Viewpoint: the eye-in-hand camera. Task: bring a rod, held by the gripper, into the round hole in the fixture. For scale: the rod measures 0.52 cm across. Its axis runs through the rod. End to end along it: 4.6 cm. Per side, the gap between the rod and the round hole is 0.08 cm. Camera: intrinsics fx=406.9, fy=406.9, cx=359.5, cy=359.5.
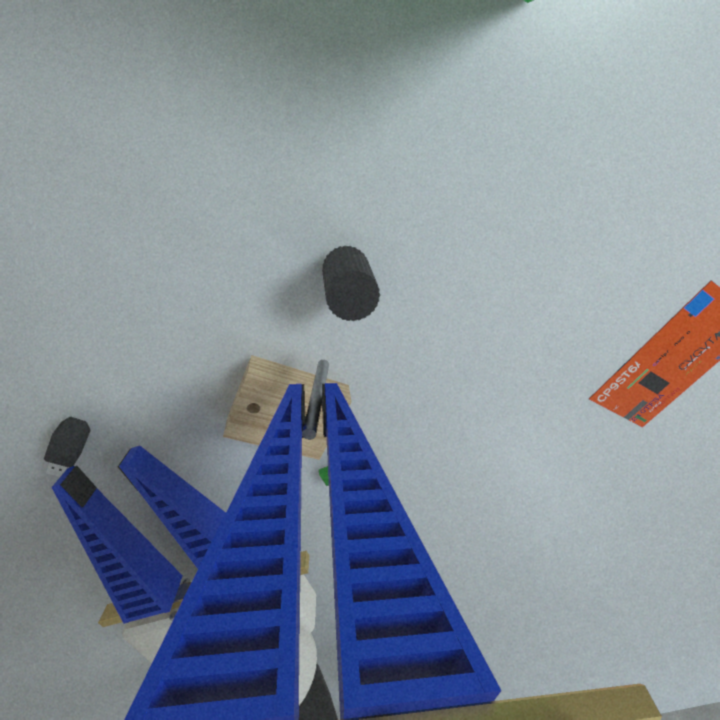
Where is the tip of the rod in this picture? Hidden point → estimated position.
(323,364)
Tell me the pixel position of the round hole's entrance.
(253,408)
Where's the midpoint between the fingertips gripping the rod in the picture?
(313,396)
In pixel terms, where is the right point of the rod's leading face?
(329,365)
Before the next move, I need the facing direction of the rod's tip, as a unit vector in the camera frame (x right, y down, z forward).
[0.04, -0.54, 0.84]
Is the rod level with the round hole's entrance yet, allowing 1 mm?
no
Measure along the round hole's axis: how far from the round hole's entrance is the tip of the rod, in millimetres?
7.4 mm
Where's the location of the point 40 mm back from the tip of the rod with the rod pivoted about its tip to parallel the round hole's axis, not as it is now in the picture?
(328,423)
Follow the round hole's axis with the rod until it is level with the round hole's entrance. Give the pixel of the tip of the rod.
(322,355)
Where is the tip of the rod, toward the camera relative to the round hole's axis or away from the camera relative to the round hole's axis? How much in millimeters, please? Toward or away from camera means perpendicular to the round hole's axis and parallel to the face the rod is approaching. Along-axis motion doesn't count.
toward, 32.6 mm
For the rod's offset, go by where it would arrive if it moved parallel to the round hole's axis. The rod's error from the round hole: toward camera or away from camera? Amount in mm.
Toward camera, 32.6 mm.
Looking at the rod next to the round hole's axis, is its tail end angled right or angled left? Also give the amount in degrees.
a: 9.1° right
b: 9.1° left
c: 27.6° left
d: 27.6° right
b
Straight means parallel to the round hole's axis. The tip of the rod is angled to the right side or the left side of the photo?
It is angled to the right side.
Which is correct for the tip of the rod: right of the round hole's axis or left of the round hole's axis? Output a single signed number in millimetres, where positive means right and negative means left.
31.4
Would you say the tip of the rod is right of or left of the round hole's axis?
right
